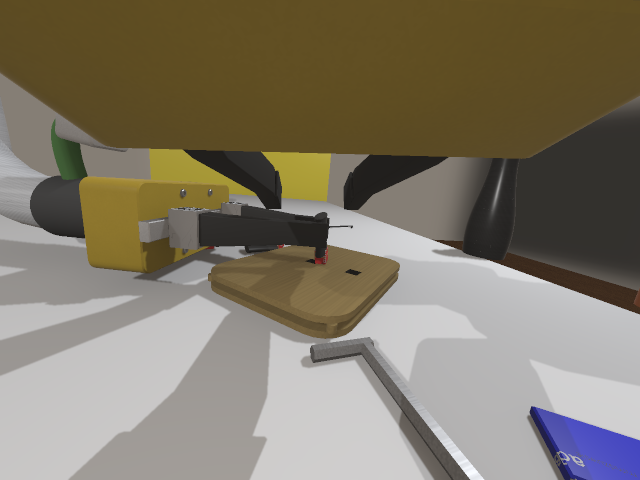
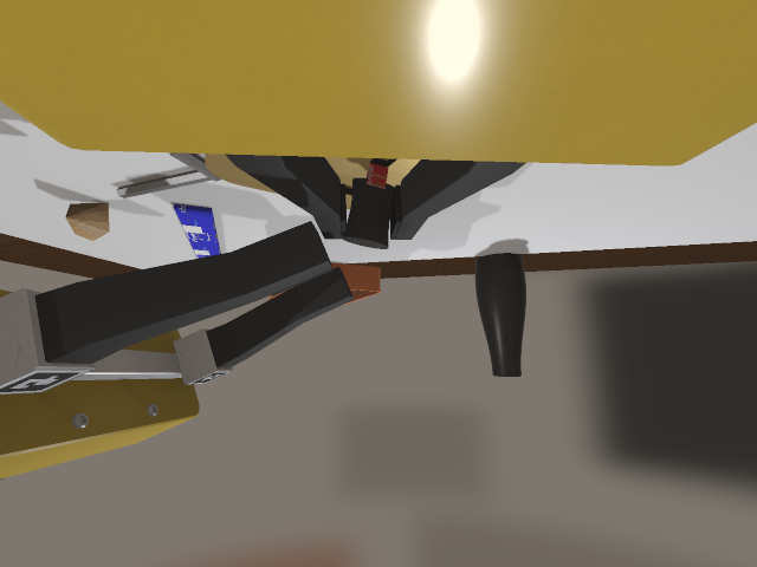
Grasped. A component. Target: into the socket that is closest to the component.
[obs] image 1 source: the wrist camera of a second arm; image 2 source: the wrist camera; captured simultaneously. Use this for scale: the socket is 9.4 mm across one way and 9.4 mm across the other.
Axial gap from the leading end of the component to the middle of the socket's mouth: 1.1 mm
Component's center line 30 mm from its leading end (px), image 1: (321, 223)
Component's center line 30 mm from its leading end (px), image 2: (367, 230)
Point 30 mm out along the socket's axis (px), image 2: (384, 226)
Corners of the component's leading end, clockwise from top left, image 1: (317, 259), (327, 259), (325, 264), (315, 263)
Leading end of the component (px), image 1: (321, 261)
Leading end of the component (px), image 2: (377, 170)
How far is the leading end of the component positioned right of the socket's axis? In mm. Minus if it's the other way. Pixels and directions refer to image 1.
6.2
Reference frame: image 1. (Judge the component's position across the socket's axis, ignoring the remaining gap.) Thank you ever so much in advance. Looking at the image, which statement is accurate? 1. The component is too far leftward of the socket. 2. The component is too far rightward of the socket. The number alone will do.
2
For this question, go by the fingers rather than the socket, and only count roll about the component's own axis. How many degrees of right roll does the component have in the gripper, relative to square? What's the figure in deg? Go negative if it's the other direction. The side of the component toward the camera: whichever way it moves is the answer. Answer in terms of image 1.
-8.8
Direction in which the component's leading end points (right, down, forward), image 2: [0.14, -0.95, 0.27]
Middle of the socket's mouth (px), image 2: (383, 160)
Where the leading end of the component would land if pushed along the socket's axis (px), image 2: (377, 168)
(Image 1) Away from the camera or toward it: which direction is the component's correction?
Away from the camera.
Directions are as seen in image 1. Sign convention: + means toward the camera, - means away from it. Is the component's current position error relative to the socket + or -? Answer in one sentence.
The error is +.
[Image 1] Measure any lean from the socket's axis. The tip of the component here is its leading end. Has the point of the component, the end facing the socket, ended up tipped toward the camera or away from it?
Away from it
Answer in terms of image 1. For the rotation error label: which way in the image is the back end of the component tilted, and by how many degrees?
Left, 5.3°
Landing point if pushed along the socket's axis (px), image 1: (321, 262)
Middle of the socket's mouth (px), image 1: (313, 261)
